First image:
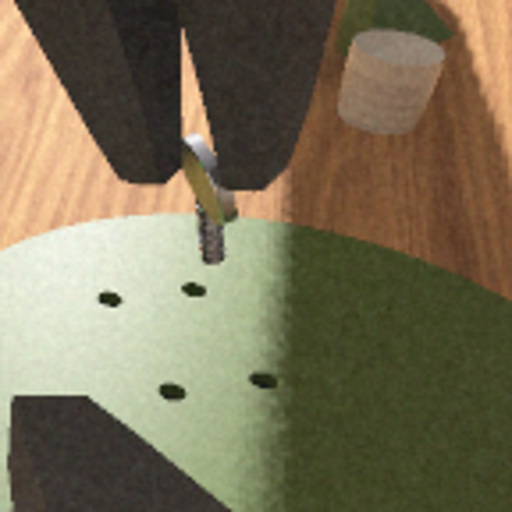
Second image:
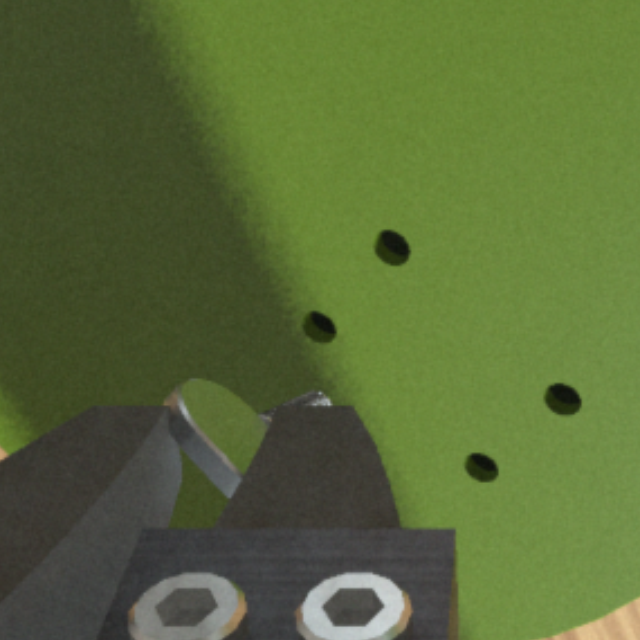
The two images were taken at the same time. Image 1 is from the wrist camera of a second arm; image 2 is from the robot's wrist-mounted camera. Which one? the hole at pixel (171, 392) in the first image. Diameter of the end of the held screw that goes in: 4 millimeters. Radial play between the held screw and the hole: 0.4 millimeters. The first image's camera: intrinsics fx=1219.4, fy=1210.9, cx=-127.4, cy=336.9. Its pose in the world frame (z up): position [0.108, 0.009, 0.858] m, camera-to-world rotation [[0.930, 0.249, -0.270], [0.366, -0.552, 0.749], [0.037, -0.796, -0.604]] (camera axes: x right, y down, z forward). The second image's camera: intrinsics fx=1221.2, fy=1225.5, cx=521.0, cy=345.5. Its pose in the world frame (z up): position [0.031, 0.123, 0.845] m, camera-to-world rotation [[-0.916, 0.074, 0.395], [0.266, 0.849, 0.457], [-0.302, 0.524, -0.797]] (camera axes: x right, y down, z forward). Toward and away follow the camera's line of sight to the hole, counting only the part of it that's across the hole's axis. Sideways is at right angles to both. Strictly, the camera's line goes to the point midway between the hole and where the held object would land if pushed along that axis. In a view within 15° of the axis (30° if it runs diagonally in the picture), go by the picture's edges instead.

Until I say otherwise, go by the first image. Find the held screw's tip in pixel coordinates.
(212,255)

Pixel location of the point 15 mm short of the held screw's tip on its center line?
(207,195)

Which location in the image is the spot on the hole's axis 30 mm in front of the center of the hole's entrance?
(208,241)

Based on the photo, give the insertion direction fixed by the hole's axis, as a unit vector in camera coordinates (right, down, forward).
[-0.04, 0.80, 0.60]

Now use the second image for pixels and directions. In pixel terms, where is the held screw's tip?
(315,409)

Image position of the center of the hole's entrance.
(391,248)

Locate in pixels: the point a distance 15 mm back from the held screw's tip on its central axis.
(255,438)

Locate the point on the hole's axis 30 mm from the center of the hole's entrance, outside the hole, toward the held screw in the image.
(273,389)

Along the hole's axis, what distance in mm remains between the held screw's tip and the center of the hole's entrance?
24 mm

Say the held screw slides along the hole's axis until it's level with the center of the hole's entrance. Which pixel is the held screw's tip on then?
(401,297)

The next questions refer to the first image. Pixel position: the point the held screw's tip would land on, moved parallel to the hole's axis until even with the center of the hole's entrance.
(184,371)

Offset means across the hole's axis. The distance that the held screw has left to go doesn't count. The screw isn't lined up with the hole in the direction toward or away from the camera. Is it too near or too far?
Too far

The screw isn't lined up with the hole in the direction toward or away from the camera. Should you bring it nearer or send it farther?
Nearer

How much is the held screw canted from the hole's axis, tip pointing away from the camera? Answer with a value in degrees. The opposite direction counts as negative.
23
